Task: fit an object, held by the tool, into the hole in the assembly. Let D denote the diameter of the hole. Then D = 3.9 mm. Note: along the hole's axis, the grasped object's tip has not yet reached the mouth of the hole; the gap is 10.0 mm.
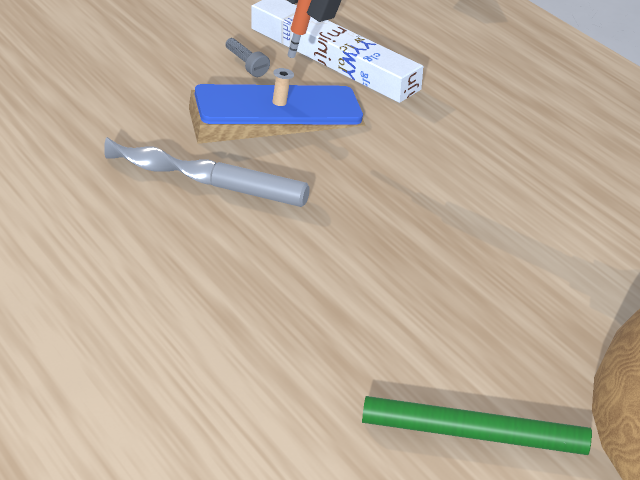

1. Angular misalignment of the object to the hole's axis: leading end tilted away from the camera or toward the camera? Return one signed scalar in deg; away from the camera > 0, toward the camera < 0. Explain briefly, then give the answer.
If it were straight, the object would be seen about 61° from end-on
It's seen about 56° from end-on
Its tail end leans 61 - 56 = 5° toward the camera, so its leading end points away from the camera
=> 5
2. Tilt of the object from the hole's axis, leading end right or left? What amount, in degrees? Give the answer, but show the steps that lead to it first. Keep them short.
Leading end at (291, 56)
20 mm back along its center line: (301, 18)
If it were straight, that would be at (297, 15)
The difference has a component of 4.9 px right
At about 2.34 px/mm, that's 4.9 / 2.34 = 2.1 mm
Its tail end leans asin(2.1 / 20) = 6° that way, so its leading end points left
=> Left, 6°
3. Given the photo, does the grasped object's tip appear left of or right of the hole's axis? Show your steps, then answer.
Leading end at (291, 56), hole at (283, 73)
Gap along the axis ≈ 10.0 mm
Pushed straight in, it lands at (288, 76)
Its miss has a component of 4.6 px right
Scale that way ≈ 2.26 px/mm
Offset = 4.6 / 2.26 = 2.0 mm
=> Right
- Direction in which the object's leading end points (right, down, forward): [-0.24, 0.71, 0.66]
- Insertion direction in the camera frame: [-0.15, 0.78, 0.61]
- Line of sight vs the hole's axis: 60°
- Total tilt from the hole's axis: 8°
